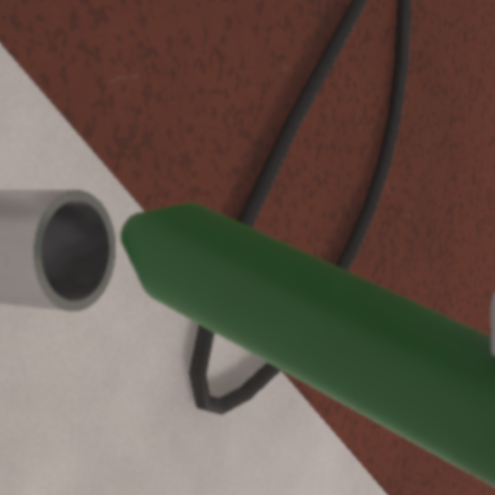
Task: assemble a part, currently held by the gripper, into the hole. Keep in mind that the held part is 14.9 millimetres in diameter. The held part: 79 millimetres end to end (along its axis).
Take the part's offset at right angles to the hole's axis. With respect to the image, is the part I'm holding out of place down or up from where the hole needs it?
up
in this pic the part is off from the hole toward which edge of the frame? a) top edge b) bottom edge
a
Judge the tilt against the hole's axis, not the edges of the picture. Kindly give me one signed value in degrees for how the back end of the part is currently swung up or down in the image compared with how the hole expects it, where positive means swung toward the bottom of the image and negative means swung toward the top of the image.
+18°
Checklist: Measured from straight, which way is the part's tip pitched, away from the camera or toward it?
The tip is pitched 3° away from the camera.
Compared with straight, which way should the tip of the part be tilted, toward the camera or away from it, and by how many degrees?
Toward the camera, 3°
